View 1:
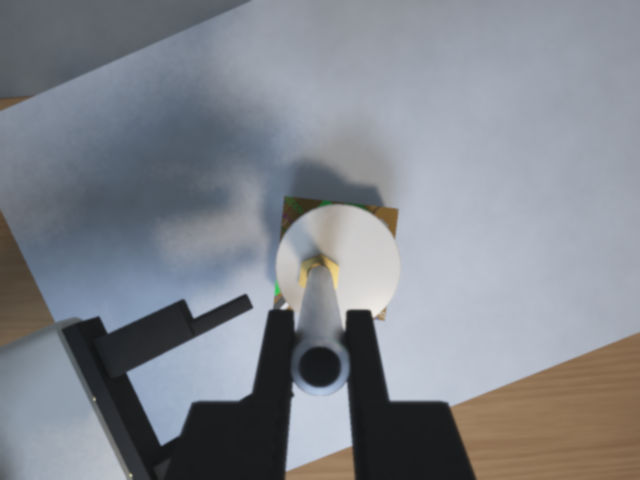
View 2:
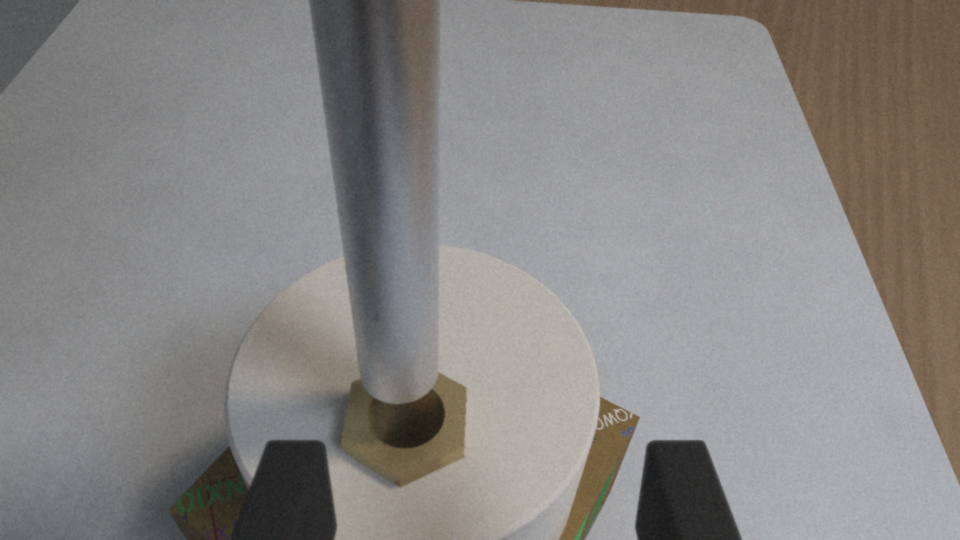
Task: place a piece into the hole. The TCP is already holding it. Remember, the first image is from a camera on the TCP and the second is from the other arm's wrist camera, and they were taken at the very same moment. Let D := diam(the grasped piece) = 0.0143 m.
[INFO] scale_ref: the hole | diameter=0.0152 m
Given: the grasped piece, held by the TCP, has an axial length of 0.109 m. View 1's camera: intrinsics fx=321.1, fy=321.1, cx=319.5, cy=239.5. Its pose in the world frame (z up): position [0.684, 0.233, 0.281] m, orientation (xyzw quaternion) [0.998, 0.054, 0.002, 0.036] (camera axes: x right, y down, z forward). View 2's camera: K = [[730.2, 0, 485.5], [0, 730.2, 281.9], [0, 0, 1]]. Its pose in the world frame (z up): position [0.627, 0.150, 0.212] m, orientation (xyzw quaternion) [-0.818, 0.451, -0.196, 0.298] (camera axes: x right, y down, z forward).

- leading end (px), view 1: [320, 277]
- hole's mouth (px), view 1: [319, 275]
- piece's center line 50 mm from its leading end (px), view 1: [320, 300]
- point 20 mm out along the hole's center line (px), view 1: [318, 282]
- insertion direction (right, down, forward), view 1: [0.00, -0.07, 1.00]
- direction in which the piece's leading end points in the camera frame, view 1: [0.00, -0.07, 1.00]
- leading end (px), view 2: [399, 370]
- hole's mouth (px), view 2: [406, 413]
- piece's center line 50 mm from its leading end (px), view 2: [385, 153]
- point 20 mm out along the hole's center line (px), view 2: [402, 353]
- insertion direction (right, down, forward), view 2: [-0.05, 0.66, 0.75]
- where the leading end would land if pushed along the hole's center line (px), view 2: [401, 408]
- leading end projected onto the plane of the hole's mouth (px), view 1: [320, 273]

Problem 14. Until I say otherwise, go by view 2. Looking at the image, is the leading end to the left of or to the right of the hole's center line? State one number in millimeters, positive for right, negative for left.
-1

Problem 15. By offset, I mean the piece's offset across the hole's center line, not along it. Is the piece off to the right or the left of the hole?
It's off to the left.

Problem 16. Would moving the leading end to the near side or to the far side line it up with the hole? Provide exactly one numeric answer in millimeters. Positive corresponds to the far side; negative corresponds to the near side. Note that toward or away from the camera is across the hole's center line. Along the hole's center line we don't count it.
-1

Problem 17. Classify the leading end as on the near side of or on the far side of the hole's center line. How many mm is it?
far side, 1 mm

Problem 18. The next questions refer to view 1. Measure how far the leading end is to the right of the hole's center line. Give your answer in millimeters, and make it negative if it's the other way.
1

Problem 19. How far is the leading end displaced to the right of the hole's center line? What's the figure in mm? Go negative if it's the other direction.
1
